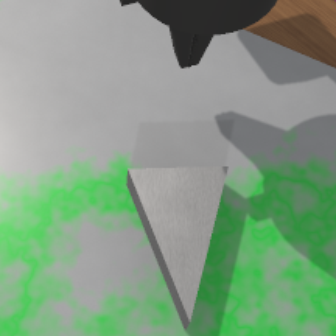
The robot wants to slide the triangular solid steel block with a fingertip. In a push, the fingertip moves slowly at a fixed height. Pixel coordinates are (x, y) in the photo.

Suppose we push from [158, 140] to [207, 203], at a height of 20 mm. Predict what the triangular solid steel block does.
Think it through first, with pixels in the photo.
In the photo, it goes mostly down.
The center of mass is at [179, 223]. Projected to the push's height, it's at [180, 219].
The push's line passes right of the center of mass.
Pushing down, right of the center of mass, turns it clockwise.
Answer: It slides, and turns clockwise by about 20° (seen from above).
